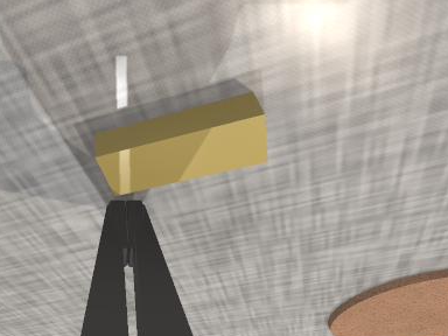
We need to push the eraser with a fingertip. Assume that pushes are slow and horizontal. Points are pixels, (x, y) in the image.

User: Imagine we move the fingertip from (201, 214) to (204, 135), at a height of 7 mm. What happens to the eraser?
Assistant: It slides, and turns counterclockwise by about 35° (seen from above).
